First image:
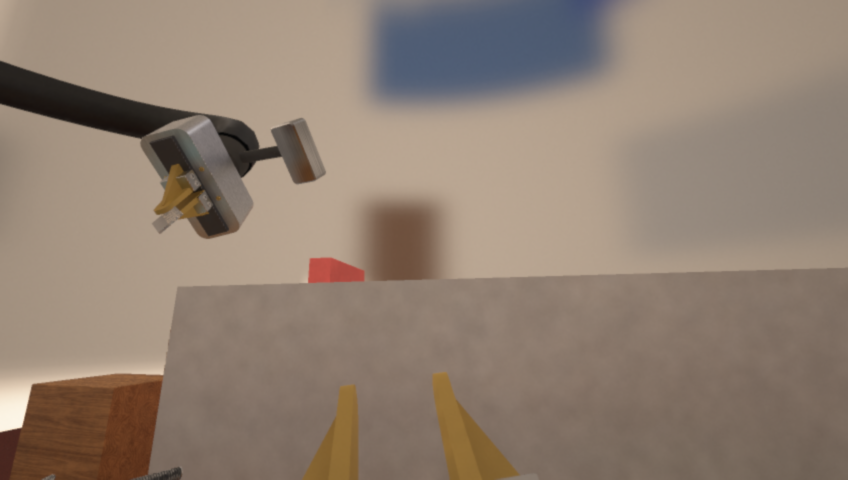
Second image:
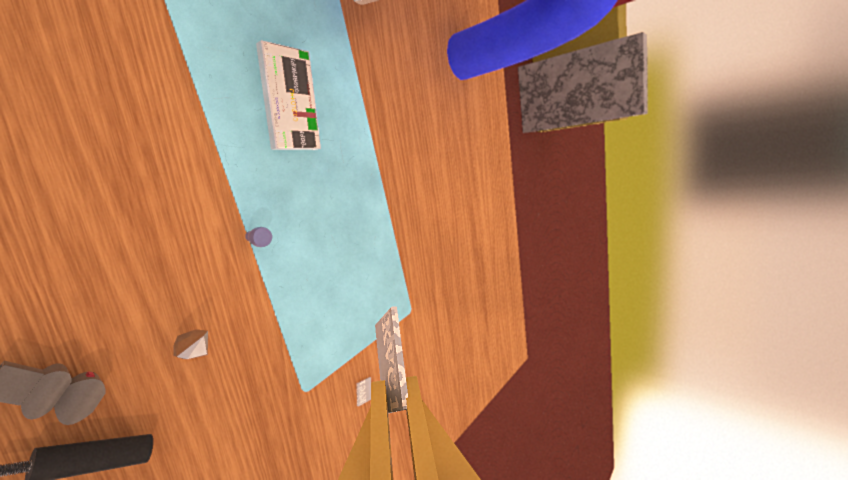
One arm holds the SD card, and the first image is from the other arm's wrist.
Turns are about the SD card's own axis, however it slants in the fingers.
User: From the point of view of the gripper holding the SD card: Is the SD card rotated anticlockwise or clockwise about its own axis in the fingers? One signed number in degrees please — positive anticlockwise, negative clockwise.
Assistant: -16

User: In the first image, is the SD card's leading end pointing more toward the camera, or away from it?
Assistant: toward

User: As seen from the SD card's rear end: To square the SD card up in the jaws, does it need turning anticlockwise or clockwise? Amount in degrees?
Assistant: 16° anticlockwise

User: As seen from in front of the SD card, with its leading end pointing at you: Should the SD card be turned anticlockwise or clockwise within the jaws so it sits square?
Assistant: clockwise
